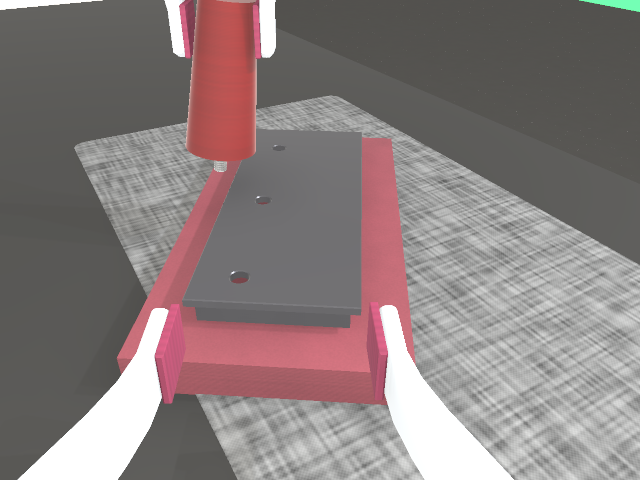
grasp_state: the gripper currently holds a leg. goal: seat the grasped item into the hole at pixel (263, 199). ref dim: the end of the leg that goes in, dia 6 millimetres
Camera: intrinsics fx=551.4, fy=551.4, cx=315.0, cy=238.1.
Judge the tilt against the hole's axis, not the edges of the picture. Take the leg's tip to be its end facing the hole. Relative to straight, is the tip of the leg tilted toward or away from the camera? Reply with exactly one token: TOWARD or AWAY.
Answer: TOWARD
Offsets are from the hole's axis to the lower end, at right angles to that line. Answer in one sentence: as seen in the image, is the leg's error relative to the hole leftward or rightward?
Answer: Its error is leftward.
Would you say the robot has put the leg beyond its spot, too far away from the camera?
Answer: Yes
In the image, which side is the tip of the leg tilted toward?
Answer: Left
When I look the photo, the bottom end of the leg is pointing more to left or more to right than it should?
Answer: left
